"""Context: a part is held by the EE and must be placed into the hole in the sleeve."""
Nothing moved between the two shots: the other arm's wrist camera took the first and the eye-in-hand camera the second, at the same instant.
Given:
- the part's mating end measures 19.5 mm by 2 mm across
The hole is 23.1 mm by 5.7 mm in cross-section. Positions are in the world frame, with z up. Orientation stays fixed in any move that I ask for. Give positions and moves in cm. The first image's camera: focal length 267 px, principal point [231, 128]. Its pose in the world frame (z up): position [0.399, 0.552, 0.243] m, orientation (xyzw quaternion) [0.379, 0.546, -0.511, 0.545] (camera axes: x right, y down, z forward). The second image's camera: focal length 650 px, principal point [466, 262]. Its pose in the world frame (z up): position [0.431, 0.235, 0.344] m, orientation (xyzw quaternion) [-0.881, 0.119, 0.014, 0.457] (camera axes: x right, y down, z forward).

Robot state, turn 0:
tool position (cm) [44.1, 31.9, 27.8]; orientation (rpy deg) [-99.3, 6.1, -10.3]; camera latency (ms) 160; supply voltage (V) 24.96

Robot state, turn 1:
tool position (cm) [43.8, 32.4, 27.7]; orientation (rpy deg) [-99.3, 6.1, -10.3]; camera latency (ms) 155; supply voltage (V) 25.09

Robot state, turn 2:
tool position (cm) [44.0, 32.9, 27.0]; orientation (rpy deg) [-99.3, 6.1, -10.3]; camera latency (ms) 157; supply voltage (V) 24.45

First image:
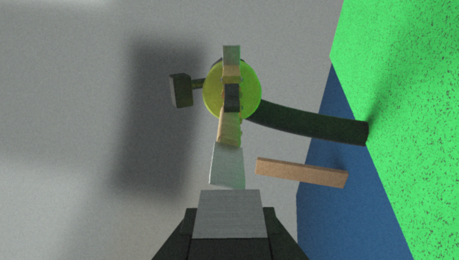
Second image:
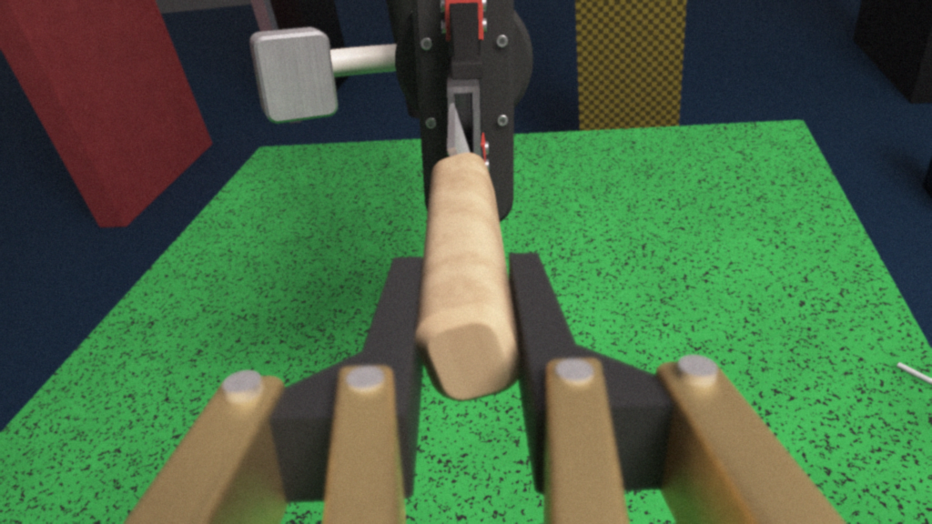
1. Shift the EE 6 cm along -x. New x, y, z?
[38.0, 32.9, 27.0]
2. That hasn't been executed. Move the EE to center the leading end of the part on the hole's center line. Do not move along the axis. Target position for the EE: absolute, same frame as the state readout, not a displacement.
[44.1, 32.9, 26.8]
